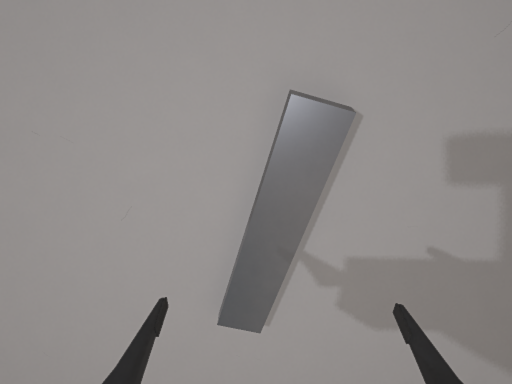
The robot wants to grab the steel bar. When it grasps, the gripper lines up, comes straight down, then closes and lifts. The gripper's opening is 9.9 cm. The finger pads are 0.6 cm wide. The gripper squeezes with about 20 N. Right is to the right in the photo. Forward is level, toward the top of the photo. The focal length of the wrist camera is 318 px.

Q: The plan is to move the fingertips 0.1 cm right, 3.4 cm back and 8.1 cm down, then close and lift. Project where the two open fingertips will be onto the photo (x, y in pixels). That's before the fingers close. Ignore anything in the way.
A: [205, 244] and [344, 247]

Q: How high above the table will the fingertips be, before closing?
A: 1.6 cm

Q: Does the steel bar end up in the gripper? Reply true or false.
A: false
